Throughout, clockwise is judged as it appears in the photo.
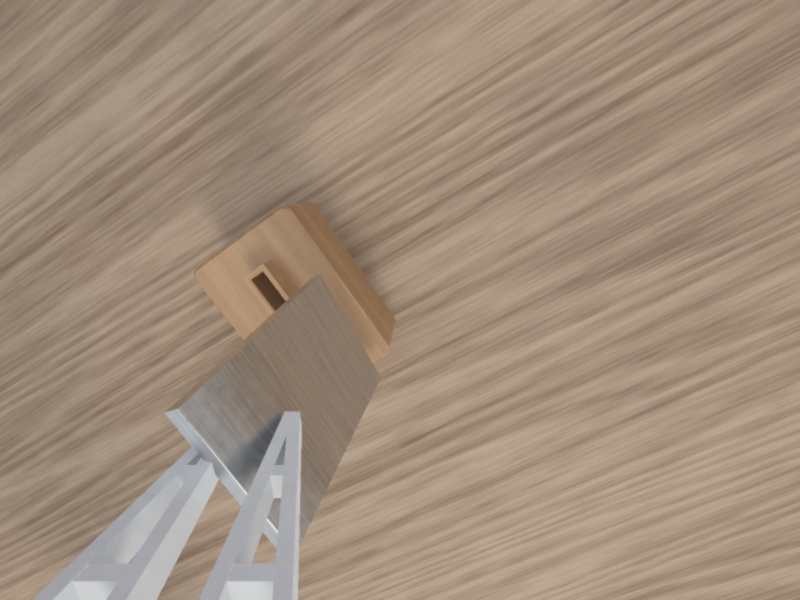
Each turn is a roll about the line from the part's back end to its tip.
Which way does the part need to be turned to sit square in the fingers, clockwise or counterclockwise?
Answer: Clockwise

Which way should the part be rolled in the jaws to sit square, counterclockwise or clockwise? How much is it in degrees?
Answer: 27 deg clockwise
